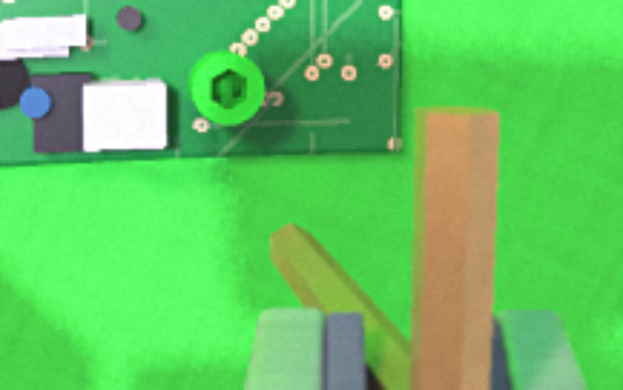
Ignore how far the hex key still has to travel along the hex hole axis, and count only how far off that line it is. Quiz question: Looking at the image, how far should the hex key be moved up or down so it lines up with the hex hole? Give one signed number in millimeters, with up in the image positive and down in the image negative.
+11.3 mm

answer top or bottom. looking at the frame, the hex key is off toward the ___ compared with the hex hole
bottom

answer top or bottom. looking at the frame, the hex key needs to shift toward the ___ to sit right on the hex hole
top

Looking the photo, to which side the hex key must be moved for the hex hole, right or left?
Left

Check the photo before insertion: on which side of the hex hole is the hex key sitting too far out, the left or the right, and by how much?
The right, 0.8 mm

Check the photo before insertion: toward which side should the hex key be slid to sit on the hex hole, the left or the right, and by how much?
The left, 0.8 mm
